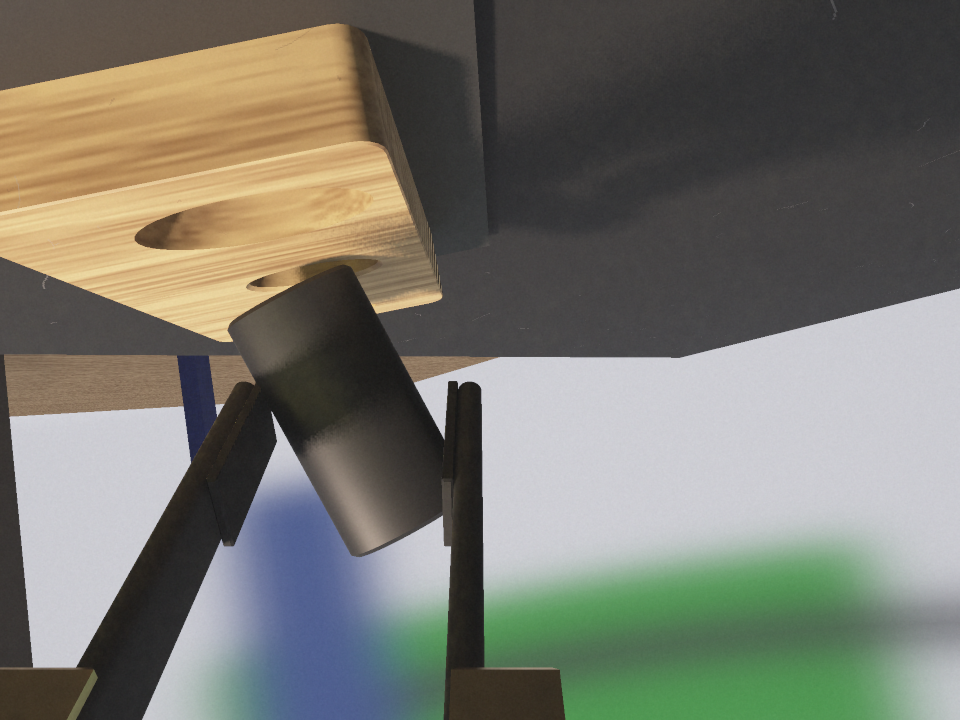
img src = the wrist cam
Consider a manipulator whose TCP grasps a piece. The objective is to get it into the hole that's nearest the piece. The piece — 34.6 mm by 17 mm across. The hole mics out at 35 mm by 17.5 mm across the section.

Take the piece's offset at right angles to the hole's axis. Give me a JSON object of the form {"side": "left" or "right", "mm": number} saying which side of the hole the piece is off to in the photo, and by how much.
{"side": "left", "mm": 7.5}

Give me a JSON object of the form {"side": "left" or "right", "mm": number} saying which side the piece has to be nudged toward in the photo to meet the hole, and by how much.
{"side": "right", "mm": 7.5}

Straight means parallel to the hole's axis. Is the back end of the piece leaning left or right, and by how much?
Right, 19.1°

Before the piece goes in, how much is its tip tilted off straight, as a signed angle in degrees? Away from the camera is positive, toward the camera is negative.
-6.1°

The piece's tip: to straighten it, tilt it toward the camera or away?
Away, by 6.1°.

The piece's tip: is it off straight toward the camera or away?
Toward, by 6.1°.

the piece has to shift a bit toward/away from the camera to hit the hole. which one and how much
away, 9.2 mm
